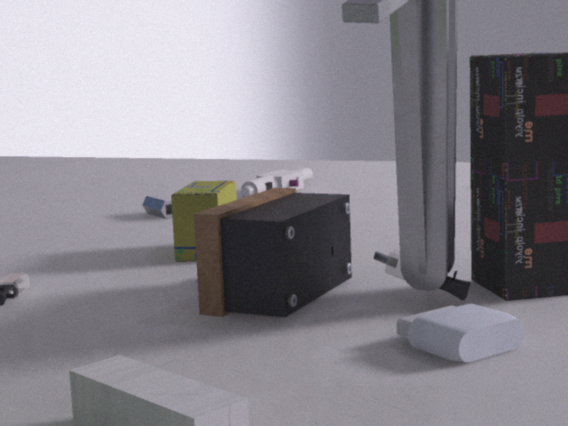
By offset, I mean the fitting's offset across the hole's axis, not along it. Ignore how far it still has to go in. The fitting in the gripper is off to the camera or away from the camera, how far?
To the camera, 2.1 mm.
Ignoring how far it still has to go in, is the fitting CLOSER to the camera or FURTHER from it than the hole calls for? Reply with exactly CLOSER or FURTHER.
CLOSER
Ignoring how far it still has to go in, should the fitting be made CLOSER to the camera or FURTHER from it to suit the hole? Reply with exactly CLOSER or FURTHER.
FURTHER
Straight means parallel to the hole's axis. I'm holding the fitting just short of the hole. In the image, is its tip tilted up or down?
Up
